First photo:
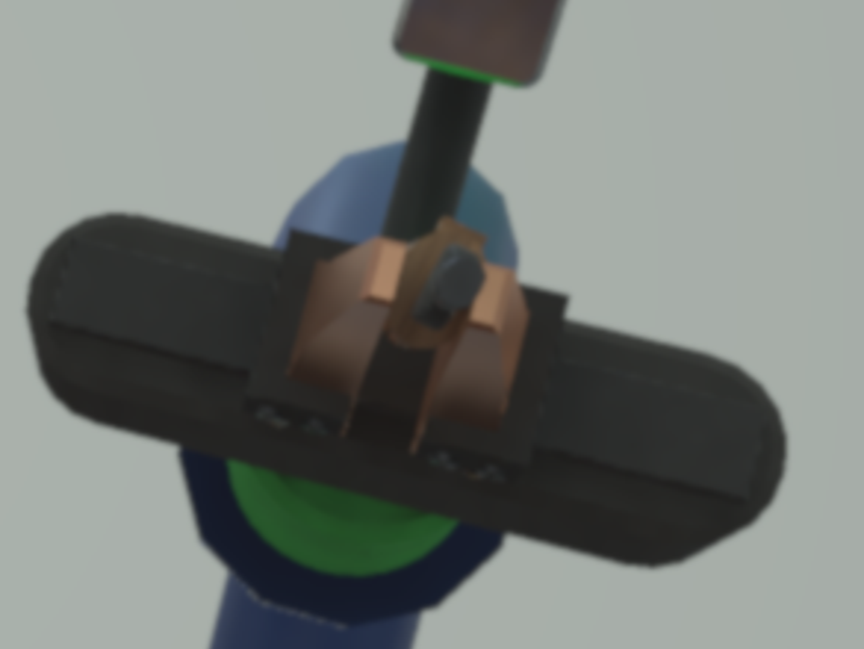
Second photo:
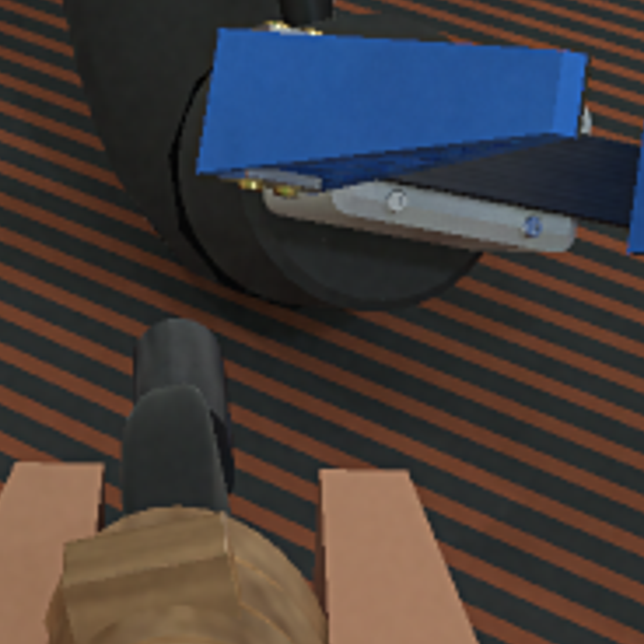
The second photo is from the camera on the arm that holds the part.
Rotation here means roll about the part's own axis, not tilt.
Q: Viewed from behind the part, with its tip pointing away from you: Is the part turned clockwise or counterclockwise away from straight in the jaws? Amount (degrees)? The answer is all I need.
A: 12 degrees counterclockwise
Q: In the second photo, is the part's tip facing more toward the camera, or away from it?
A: away
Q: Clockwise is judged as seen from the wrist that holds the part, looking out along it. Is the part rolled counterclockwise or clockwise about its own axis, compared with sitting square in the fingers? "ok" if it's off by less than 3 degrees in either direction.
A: counterclockwise
